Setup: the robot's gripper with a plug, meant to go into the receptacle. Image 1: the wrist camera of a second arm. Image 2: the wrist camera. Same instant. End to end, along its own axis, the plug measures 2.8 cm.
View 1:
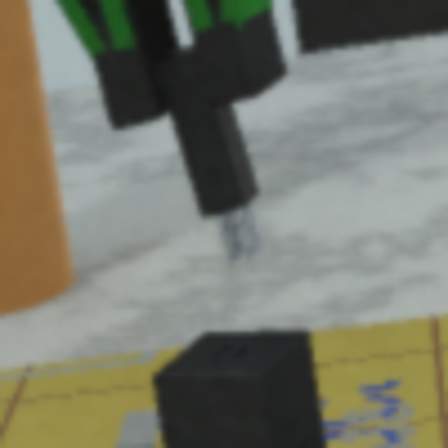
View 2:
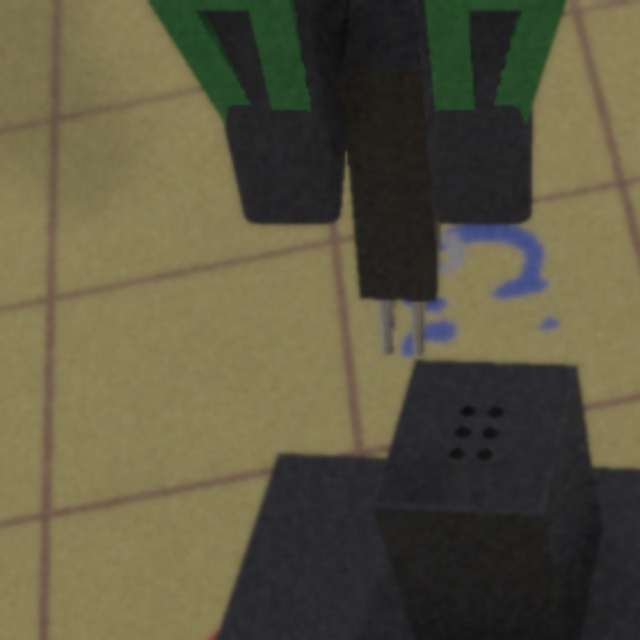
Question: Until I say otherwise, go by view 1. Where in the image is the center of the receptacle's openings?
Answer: (231, 350)

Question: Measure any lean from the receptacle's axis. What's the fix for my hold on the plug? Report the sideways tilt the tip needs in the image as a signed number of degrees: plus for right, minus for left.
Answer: -8.6°

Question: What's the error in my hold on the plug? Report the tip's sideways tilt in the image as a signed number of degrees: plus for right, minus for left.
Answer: 8.6°

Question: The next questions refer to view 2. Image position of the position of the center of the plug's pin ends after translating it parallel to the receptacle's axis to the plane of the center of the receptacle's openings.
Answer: (432, 433)

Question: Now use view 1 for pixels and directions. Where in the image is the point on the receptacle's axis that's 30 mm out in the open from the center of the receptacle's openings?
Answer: (197, 127)

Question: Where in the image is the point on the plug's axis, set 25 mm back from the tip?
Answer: (190, 72)

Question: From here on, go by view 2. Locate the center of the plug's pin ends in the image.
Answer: (404, 328)

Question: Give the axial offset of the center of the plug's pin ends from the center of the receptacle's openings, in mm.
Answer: 12.3 mm

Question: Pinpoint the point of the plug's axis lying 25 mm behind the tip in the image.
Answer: (390, 62)

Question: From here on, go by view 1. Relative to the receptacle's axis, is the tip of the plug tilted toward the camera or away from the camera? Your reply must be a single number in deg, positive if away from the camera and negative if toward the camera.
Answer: -4.6

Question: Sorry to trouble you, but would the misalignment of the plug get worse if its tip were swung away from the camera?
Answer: No

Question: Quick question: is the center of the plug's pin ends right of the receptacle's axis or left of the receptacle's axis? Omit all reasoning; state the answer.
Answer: right

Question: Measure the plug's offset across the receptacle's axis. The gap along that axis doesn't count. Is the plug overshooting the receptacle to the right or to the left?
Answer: right

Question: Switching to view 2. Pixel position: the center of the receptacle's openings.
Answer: (476, 431)

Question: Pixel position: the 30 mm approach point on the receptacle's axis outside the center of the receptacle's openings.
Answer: (408, 141)

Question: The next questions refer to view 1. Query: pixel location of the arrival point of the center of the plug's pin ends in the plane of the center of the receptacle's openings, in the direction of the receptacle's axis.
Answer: (260, 348)

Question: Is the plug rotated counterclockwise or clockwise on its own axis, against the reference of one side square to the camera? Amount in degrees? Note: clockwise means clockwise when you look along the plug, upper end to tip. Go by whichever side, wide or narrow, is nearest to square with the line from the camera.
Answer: Unclear from this view: probably between 48.0° clockwise and 4.0° clockwise. I'd look again from closer, or from another side.

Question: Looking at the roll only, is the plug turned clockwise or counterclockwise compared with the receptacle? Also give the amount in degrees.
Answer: counterclockwise, 9.5°

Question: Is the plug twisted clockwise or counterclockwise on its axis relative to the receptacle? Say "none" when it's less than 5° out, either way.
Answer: counterclockwise

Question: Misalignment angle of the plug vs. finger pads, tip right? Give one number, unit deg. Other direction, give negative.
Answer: 2.5

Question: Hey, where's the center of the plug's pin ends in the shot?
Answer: (247, 257)
